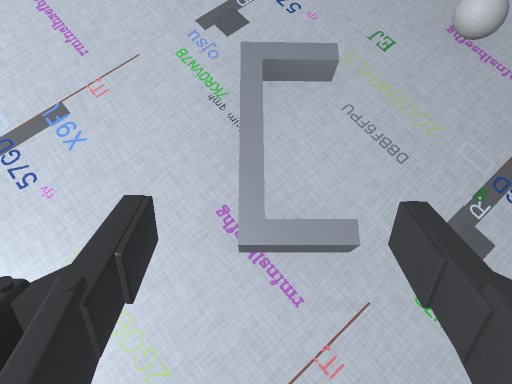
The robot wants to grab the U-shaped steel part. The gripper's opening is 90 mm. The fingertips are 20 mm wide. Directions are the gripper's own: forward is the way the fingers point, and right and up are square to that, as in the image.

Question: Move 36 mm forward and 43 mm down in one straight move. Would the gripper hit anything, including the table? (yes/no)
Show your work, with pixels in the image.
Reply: Path of the gripper's tip: [275, 220] to [266, 249]
Height above the table: 96 mm to 39 mm
Nothing is in the way.
Answer: no
